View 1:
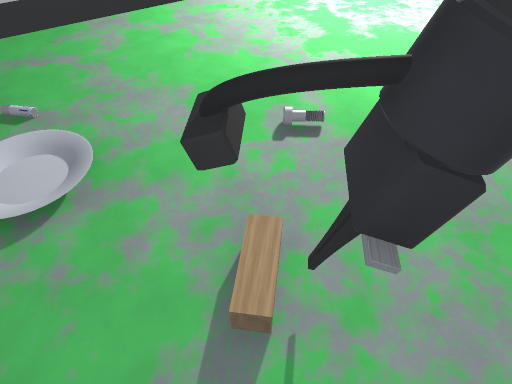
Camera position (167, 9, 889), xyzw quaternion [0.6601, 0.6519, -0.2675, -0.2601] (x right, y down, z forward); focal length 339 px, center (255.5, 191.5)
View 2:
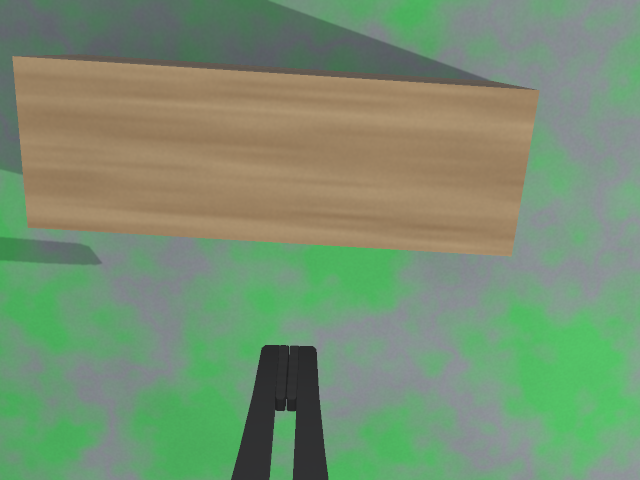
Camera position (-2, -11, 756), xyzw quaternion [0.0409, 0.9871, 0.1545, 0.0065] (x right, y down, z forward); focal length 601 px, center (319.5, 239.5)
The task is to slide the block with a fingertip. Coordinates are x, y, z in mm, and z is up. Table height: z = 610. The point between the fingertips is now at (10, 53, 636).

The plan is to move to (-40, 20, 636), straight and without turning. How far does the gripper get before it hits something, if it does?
About 38 mm

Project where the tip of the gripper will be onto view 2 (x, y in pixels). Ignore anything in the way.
(517, 186)

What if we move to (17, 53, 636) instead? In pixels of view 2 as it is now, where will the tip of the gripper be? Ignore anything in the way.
(259, 353)
